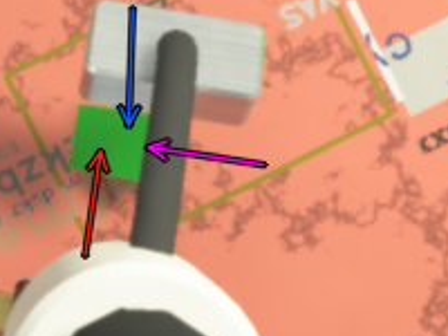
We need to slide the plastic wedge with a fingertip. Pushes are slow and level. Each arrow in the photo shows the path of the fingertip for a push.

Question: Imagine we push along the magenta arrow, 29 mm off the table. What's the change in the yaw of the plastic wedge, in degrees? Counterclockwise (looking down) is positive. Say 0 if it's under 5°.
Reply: 0
